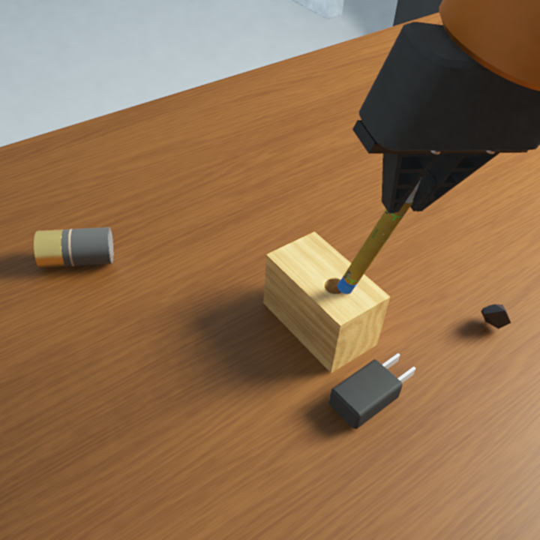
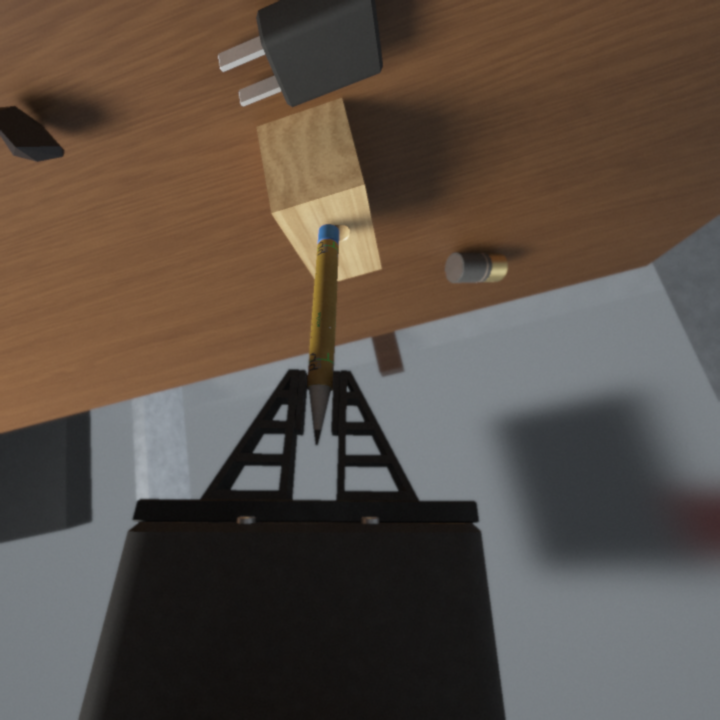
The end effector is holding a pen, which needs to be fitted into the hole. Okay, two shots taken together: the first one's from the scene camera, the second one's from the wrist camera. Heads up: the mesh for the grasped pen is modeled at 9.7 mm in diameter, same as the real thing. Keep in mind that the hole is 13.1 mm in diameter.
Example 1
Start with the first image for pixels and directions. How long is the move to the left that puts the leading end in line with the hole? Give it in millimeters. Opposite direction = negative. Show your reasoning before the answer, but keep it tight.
Leading end at (344, 288), hole at (334, 285)
Gap along the axis ≈ 1.2 mm
Pushed straight in, it lands at (344, 290)
Its miss has a component of 10.1 px to the right
Scale that way ≈ 1.67 px/mm
Offset = 10.1 / 1.67 = 6.0 mm
Answer: 6.0
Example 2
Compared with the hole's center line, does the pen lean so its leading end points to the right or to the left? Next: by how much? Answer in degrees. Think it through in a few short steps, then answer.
Leading end at (344, 288)
50 mm back along its center line: (381, 232)
If it were straight, that would be at (356, 225)
The difference has a component of 25.8 px to the right
At about 1.87 px/mm, that's 25.8 / 1.87 = 13.8 mm
Its back end leans asin(13.8 / 50) = 16° that way, so its leading end points to the left
Answer: left, 16°
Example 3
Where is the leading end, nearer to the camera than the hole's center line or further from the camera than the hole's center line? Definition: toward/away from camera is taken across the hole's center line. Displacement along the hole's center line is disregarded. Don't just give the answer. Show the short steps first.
The first image: leading end at (344, 288), hole at (334, 285)
The second image: leading end at (329, 230), hole at (336, 234)
Let g be the gap along the axis, d the offset away from the first image's camera, and s the offset to the right in the first image
s ≈ 6.1 mm
In the first image it looks -0.9 mm out along the axis: 0.7 g + 0.71 d - 0.01 s = -0.9
In the second image it looks -2.8 mm across the axis (right is positive): -0.69 d - 0.73 s = -2.8
Solving: g = 1.2 mm, d = -2.4 mm
Answer: nearer
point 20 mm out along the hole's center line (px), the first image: (338, 261)
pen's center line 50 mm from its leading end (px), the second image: (323, 324)
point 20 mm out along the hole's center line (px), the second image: (344, 271)
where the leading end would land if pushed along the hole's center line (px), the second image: (328, 228)
